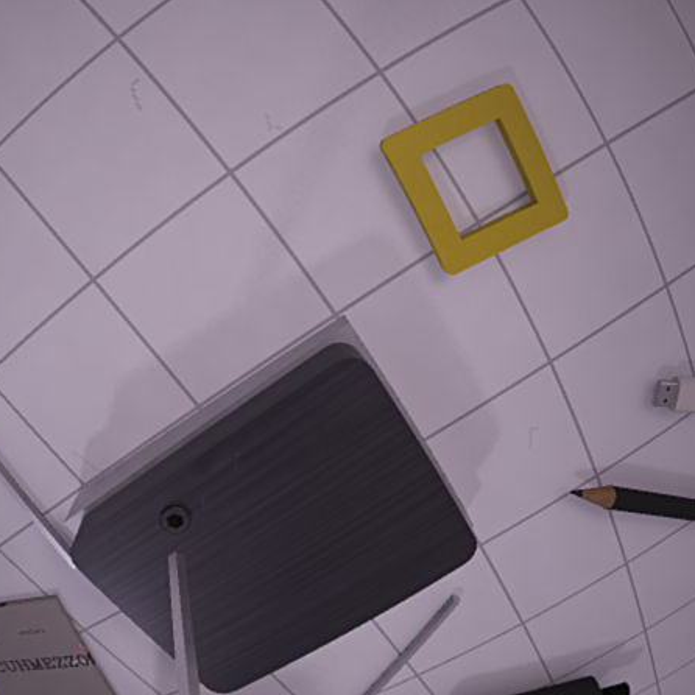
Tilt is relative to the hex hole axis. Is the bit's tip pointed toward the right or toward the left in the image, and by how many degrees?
Toward the left, 6°

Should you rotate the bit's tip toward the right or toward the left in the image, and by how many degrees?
Toward the right, 6°

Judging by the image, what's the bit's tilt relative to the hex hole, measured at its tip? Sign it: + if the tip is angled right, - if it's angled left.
-6°

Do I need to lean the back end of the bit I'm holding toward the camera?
No.

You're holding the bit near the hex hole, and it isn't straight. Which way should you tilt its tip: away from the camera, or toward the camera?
toward

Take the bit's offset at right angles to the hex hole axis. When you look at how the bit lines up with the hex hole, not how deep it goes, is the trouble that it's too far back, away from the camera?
Yes

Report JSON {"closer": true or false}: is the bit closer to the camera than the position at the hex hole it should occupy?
{"closer": false}

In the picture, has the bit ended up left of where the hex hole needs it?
No
